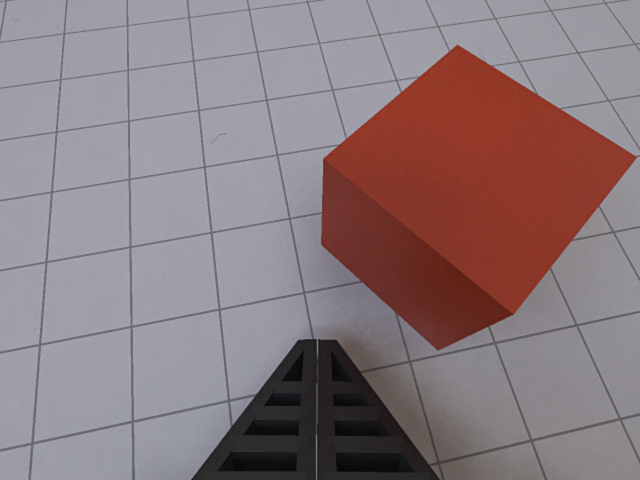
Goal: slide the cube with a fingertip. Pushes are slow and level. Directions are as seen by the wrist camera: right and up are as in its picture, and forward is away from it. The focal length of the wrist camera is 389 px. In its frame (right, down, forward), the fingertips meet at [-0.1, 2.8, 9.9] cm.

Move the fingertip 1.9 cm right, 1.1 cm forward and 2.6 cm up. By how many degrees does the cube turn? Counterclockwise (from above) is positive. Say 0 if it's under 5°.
-9
